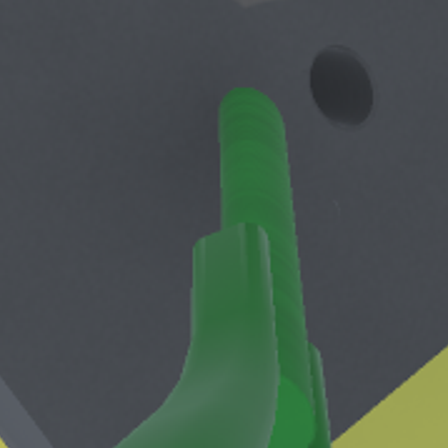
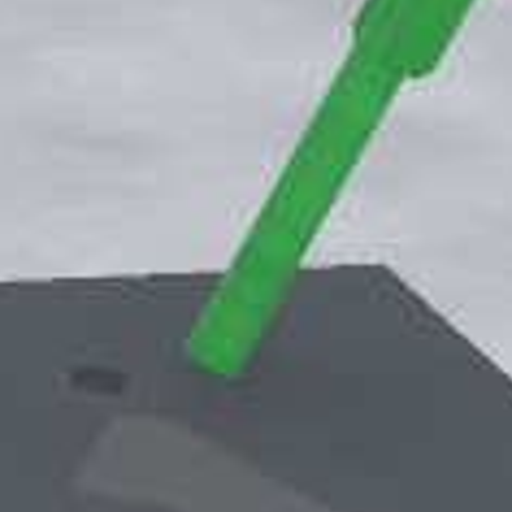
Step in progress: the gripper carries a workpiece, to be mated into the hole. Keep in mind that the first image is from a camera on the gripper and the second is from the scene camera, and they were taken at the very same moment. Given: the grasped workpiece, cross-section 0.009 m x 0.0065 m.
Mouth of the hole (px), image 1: (343, 88)
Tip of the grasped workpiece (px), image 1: (251, 122)
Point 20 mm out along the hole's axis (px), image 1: (429, 102)
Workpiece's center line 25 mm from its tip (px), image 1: (258, 220)
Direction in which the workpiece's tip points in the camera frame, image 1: [0.00, -0.46, 0.89]
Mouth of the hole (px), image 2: (99, 377)
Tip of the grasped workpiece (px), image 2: (208, 364)
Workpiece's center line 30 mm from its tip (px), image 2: (333, 141)
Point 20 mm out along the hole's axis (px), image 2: (111, 217)
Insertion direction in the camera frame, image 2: [-0.06, 0.93, 0.37]
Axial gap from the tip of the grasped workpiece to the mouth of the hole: 3 mm
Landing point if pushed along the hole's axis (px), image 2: (206, 385)
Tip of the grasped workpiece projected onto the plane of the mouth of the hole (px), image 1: (241, 120)
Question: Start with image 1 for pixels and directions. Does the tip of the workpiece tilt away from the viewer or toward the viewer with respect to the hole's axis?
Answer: Away
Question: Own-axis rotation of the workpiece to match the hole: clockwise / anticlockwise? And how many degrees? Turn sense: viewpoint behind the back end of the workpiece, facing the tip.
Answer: Anticlockwise, 3°
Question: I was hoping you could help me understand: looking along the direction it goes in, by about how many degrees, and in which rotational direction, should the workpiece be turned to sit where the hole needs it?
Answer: 3° counterclockwise
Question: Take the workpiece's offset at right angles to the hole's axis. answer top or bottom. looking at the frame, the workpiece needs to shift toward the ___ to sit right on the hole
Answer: top
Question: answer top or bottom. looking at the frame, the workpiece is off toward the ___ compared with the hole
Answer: bottom
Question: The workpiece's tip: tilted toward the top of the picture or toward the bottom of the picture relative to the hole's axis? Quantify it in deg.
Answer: Up, 20°
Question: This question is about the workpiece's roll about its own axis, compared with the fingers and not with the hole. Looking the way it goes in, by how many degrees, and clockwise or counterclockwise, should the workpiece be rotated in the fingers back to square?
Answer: It should be rotated 5° clockwise back to square.
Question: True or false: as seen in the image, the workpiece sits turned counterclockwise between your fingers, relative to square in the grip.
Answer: True
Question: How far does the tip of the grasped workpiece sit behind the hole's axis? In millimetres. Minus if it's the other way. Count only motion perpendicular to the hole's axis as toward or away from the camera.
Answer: -11
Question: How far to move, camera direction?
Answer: 11 mm away from the camera.
